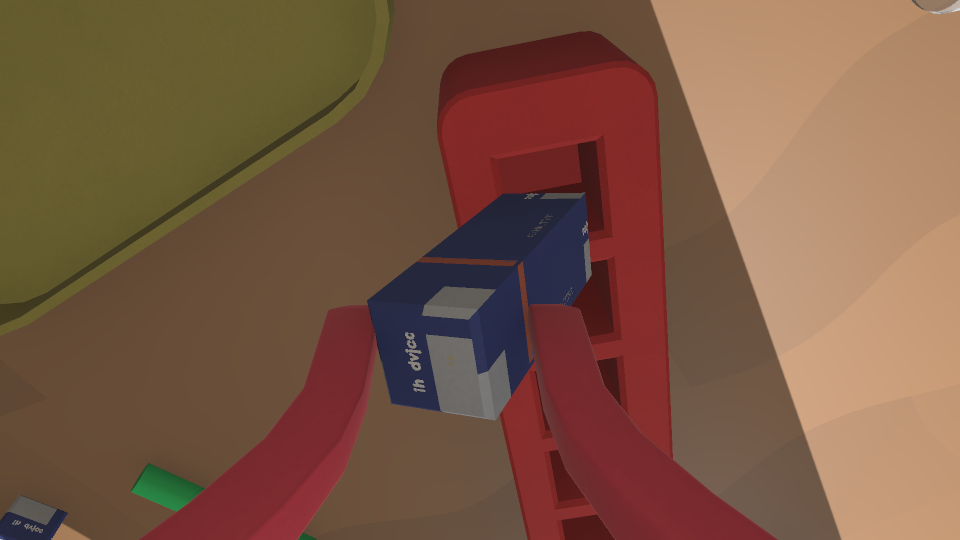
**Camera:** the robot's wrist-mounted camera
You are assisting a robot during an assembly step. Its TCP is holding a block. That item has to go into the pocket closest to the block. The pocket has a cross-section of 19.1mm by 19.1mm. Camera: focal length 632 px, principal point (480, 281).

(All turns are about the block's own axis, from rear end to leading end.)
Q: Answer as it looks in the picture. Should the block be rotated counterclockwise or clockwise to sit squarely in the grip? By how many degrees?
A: clockwise, 10°
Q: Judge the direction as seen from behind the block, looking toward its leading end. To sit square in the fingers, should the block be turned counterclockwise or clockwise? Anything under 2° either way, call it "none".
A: clockwise
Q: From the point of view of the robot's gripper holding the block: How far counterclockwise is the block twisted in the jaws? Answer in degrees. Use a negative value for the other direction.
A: 10
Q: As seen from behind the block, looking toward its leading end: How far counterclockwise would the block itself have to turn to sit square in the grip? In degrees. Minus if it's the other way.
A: -10
